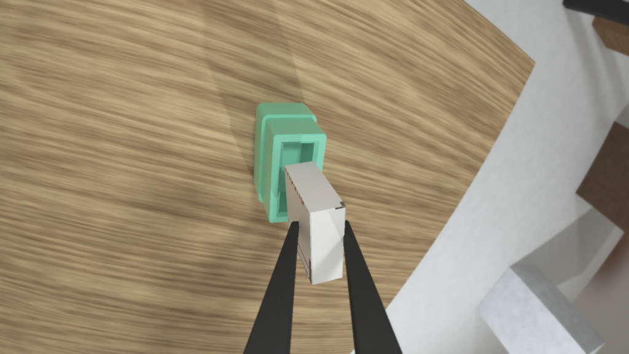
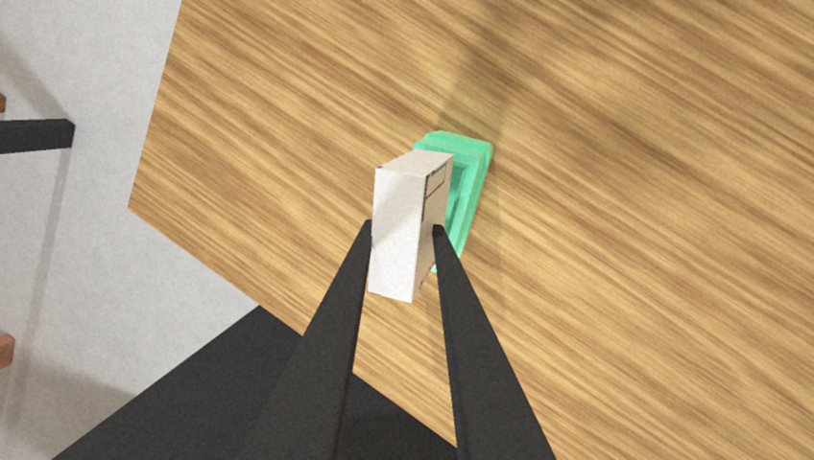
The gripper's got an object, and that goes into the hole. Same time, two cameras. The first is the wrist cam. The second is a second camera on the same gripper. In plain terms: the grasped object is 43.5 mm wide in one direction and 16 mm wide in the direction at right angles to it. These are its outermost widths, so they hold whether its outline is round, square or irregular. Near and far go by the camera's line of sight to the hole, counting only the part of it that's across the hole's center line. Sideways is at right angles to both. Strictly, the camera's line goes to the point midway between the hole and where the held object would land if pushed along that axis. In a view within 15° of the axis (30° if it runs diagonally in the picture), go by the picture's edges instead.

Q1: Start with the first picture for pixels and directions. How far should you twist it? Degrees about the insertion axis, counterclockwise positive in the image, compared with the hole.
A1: -7
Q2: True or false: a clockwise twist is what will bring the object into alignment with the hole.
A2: True
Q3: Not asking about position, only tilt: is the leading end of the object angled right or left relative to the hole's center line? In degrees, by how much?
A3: 1° left
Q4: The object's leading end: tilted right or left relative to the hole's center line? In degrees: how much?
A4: 1° left
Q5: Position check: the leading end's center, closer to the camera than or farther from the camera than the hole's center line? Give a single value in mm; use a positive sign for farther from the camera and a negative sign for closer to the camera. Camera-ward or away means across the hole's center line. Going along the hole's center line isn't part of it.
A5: 5.6
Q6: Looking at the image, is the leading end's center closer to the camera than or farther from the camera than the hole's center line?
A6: Farther
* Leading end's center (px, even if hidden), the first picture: (300, 197)
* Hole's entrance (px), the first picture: (296, 181)
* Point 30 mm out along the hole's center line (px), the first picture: (311, 211)
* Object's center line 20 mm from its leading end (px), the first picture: (311, 218)
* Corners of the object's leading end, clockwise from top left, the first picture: (285, 165), (312, 161), (313, 225), (289, 230)
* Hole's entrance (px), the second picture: (431, 211)
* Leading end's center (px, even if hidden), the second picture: (428, 202)
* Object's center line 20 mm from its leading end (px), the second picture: (415, 216)
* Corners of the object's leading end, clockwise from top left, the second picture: (417, 150), (453, 155), (440, 252), (407, 245)
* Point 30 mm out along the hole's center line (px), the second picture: (413, 231)
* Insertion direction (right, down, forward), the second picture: [0.28, -0.28, 0.92]
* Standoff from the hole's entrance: 8.3 mm
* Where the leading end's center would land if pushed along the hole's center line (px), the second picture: (433, 198)
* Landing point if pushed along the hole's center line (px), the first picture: (296, 189)
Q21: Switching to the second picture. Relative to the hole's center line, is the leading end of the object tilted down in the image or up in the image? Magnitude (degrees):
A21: 2° up
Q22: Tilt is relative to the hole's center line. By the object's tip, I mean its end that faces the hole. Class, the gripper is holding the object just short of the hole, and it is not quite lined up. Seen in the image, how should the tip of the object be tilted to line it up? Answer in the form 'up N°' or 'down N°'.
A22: down 2°
